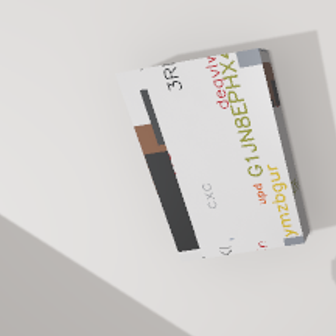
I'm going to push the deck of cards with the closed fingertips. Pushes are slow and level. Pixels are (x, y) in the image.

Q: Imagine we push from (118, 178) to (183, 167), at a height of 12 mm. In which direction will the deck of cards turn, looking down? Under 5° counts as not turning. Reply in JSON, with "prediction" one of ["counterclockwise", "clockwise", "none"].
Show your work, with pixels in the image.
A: In the image, it goes mostly right.
The center of mass is at (222, 160).
The push's line passes through the center of mass.
Pushing right, through the center of mass, slides it with almost no turn.
Answer: {"prediction": "none"}
